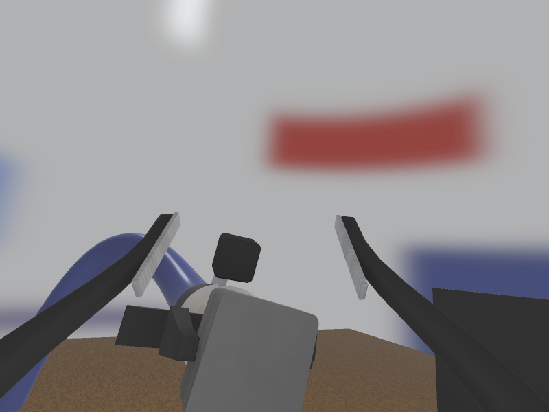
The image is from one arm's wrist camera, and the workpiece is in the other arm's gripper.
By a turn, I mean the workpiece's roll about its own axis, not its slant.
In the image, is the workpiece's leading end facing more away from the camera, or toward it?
toward
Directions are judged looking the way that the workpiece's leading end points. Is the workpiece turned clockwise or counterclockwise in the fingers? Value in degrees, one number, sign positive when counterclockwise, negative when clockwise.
6
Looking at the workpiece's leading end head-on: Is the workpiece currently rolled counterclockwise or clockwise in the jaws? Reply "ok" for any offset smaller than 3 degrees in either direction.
clockwise
